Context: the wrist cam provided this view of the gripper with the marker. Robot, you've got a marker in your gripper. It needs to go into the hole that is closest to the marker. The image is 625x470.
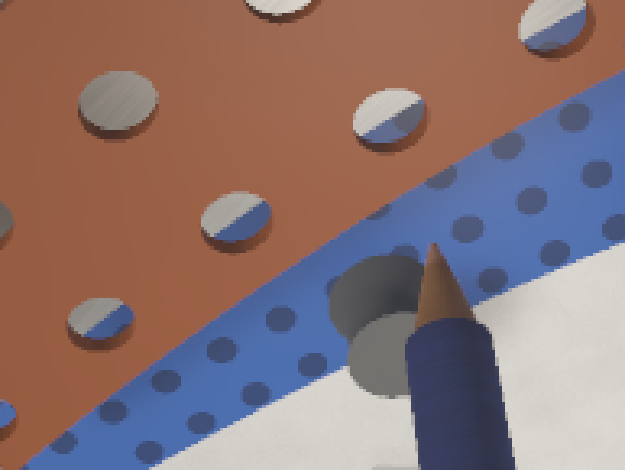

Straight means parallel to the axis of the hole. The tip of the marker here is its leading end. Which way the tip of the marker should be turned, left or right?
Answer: It should be turned to the left.
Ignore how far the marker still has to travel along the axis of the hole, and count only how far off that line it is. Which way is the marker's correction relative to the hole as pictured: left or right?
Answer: Right
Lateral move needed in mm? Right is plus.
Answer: 2 mm
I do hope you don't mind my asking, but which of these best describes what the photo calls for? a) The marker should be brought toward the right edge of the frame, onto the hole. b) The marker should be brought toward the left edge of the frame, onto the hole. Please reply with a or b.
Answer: a
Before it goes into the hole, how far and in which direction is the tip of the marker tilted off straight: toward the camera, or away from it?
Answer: 7° toward the camera
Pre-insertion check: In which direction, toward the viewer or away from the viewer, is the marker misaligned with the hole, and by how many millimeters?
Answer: Away from the viewer, 1 mm
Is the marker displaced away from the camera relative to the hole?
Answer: Yes
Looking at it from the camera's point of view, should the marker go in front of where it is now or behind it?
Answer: front
